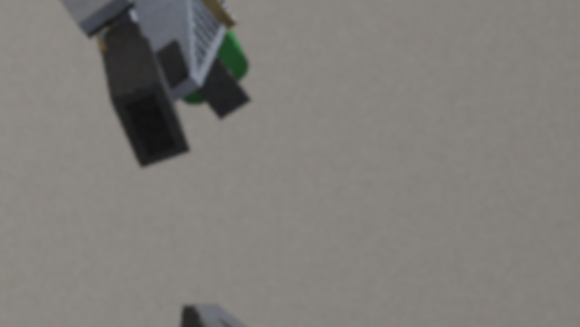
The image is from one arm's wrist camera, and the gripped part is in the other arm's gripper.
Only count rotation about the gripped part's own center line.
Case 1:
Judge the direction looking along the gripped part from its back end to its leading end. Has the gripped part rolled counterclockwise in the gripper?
Yes
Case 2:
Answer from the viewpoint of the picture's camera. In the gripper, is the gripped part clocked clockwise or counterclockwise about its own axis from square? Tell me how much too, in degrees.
Clockwise, 15°
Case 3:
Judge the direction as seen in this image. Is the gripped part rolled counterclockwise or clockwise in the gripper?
Clockwise
